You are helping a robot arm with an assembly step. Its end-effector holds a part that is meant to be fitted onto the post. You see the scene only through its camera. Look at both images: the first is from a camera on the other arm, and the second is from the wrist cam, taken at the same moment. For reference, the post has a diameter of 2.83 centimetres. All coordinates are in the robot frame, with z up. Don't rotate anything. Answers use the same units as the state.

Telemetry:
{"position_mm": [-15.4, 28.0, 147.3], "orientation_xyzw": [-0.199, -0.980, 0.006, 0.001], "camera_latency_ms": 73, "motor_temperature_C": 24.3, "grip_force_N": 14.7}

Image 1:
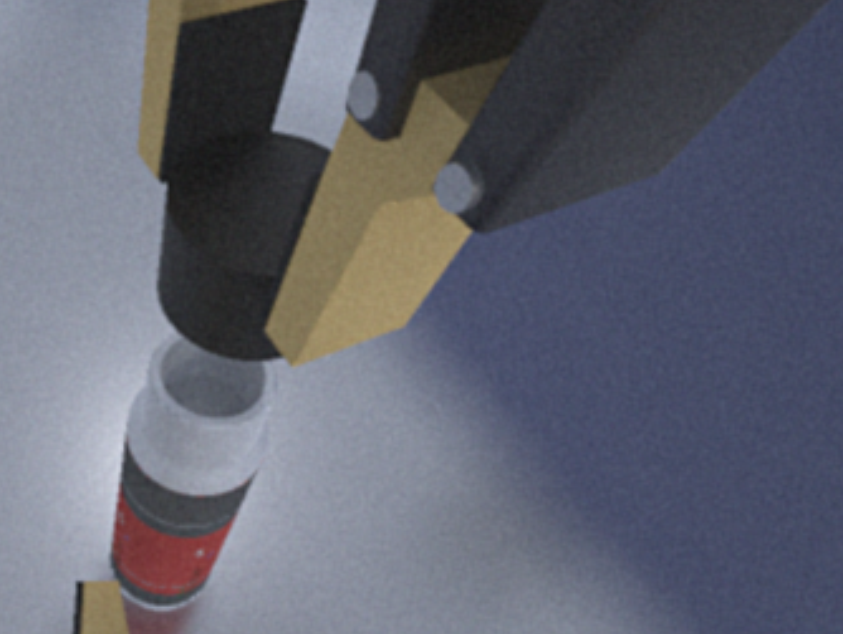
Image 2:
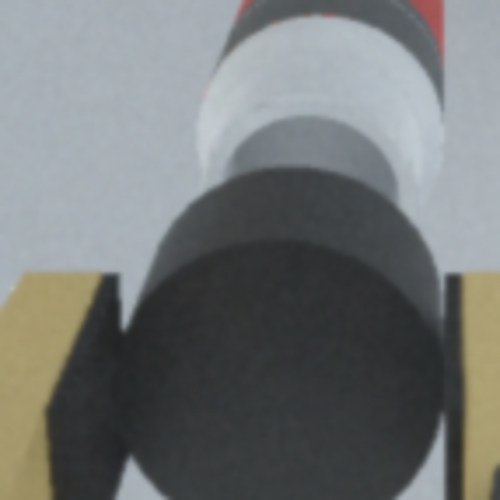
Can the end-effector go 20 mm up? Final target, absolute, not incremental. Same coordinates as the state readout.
[-15.4, 28.0, 167.3]
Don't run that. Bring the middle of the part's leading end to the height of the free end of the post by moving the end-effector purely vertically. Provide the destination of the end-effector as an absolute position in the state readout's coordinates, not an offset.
[-15.4, 28.0, 122.6]
